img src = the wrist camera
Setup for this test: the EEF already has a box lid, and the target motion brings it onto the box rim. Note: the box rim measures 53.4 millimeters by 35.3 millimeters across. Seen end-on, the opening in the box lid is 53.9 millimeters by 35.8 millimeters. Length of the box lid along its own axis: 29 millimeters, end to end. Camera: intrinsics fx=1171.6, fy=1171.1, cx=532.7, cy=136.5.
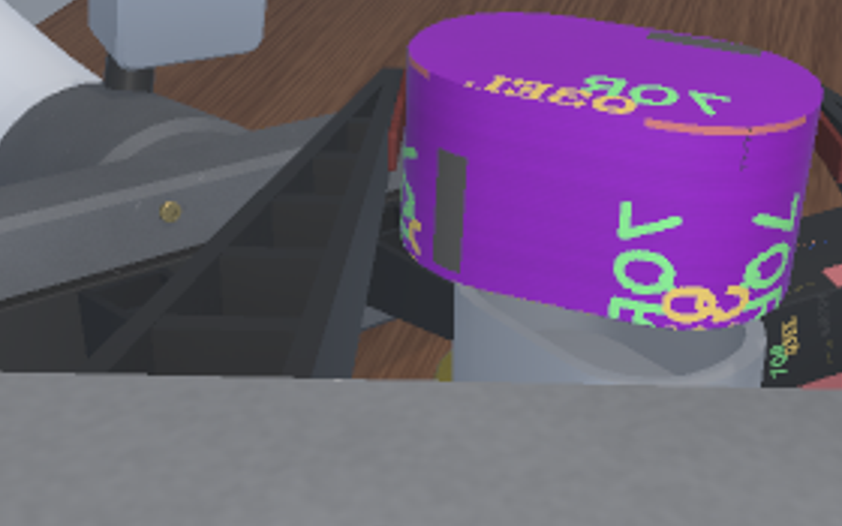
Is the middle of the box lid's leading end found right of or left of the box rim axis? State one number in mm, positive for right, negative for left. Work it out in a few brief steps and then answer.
Leading end at [593, 246], box rim at [604, 300]
Gap along the axis ≈ 12.1 mm
Pushed straight on, it lands at [588, 317]
Its miss has a component of 15.0 px left
Scale that way ≈ 6.39 px/mm
Offset = 15.0 / 6.39 = 2.3 mm
So: -2.3
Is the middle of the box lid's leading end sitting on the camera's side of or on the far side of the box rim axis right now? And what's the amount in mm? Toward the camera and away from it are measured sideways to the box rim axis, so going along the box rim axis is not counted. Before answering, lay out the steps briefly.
Leading end at [593, 246], box rim at [604, 300]
Gap along the axis ≈ 12.1 mm
Pushed straight on, it lands at [588, 317]
Its miss has a component of 18.3 px towards the camera
Scale that way ≈ 3.11 px/mm
Offset = 18.3 / 3.11 = 5.9 mm
So: Camera's side, 5.9 mm
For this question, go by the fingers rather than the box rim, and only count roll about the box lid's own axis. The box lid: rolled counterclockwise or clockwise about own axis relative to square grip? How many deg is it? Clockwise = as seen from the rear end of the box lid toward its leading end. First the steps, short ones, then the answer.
Across its leading end, its midline runs from [413, 210] to [788, 285]
Square in the fingers, that would run from [399, 235] to [783, 257]
So it's rolled about 18° clockwise
So: Clockwise, 18 degrees
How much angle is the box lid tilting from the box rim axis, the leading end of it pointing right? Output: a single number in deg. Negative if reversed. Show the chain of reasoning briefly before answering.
Leading end at [593, 246]
20 mm back along its center line: [607, 123]
If it were straight, that would be at [602, 122]
The difference has a component of 4.9 px right
At about 6.92 px/mm, that's 4.9 / 6.92 = 0.7 mm
Its rear end leans asin(0.7 / 20) = 2° that way, so its leading end points left
So: -2
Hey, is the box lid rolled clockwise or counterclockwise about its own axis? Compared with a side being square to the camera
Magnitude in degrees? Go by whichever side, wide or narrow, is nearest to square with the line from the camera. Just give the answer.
Clockwise, 11 degrees
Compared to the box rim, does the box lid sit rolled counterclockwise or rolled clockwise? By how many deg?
Counterclockwise, 32 degrees
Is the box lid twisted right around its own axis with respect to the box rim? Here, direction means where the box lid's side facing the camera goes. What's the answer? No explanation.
Yes
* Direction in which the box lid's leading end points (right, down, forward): [-0.08, 0.93, 0.37]
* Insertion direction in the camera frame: [-0.04, 0.93, 0.35]
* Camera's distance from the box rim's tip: 18.9 cm
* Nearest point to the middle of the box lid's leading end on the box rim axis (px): [610, 231]
